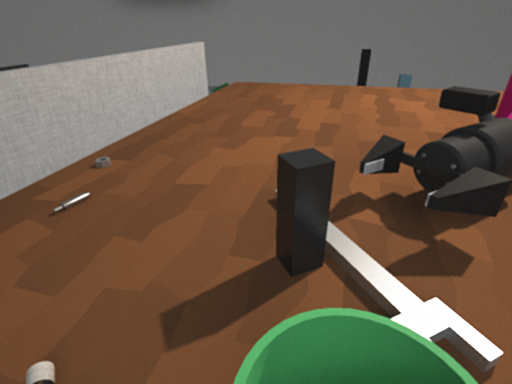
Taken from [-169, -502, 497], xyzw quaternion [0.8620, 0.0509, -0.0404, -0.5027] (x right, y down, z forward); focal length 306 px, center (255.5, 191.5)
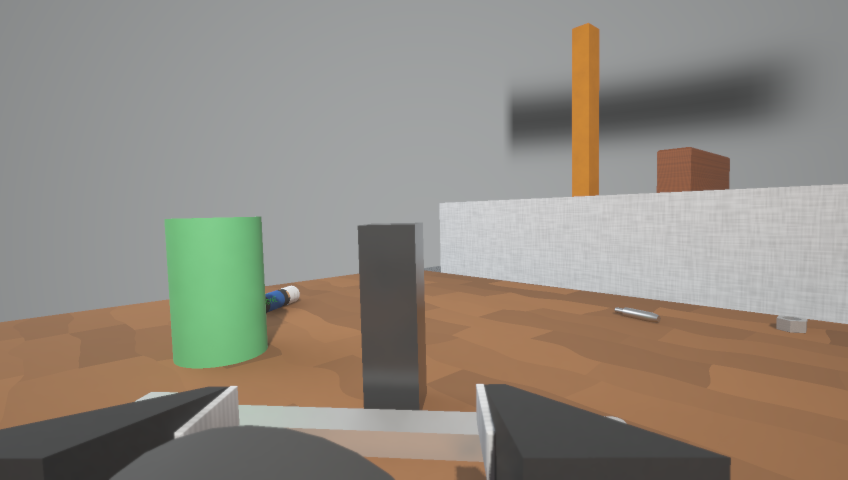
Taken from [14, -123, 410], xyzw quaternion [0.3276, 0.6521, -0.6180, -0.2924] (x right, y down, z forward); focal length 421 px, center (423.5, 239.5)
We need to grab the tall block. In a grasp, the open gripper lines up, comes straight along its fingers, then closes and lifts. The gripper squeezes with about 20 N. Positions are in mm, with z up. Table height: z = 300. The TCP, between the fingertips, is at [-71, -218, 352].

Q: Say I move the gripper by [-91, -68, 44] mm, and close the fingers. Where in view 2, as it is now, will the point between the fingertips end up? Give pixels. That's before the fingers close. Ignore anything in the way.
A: [388, 237]

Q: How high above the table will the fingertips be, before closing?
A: 96 mm

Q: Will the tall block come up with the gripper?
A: Yes.

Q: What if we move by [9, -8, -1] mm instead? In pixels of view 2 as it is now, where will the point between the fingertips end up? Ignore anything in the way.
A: [316, 412]

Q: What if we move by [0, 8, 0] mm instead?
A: [376, 411]

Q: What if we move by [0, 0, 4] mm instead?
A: [356, 390]
